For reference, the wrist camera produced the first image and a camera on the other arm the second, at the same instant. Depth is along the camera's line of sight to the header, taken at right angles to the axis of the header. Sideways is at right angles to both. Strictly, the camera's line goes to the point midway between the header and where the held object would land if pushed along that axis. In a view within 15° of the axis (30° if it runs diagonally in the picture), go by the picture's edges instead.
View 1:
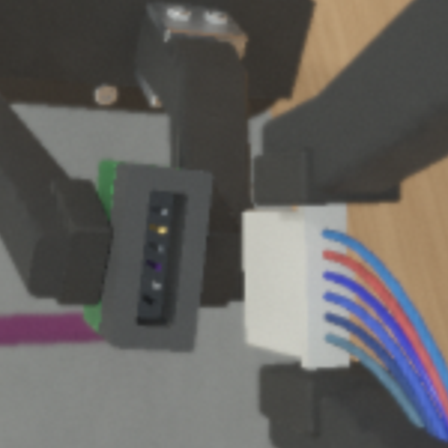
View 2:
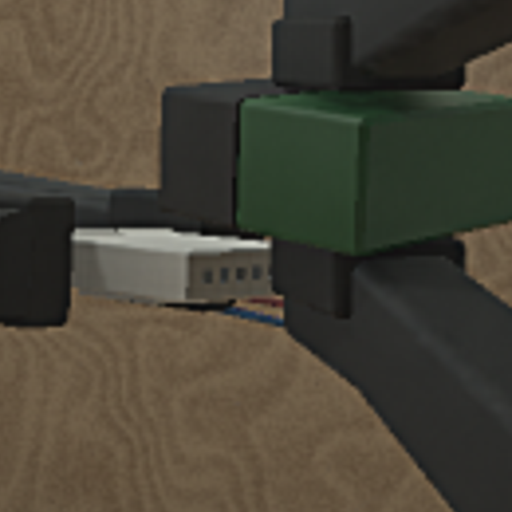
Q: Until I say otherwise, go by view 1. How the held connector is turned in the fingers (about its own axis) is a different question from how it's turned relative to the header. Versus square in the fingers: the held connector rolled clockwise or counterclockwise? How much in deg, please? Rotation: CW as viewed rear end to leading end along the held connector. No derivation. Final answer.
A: 0°
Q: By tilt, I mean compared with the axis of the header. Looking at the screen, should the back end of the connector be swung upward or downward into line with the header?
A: downward
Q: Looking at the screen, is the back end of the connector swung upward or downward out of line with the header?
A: upward
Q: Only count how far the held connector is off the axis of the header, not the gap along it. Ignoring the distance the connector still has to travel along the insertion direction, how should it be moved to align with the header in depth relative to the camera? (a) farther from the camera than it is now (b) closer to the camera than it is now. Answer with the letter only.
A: b
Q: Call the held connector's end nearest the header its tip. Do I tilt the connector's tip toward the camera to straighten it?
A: No.
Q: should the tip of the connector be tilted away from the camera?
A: yes
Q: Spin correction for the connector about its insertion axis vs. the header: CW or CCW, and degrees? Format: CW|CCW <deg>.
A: CW 7
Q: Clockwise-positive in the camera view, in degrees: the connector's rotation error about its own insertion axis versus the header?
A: -7°
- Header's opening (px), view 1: (162, 259)
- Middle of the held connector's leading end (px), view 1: (260, 276)
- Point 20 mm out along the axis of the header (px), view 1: (198, 277)
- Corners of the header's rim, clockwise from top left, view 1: (149, 189), (188, 193), (174, 328), (135, 325)
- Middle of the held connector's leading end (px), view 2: (248, 273)
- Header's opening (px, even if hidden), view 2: (252, 138)
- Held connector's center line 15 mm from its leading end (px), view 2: (138, 260)
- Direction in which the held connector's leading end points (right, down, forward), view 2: [0.79, 0.00, -0.61]
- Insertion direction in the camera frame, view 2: [0.75, 0.09, -0.66]
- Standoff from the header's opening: 1 mm
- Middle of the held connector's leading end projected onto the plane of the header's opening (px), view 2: (255, 275)
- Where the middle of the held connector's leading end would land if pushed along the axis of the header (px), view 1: (258, 275)
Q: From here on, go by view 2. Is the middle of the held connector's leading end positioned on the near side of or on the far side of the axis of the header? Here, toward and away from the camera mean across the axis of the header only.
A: Far side
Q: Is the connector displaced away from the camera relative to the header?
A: Yes
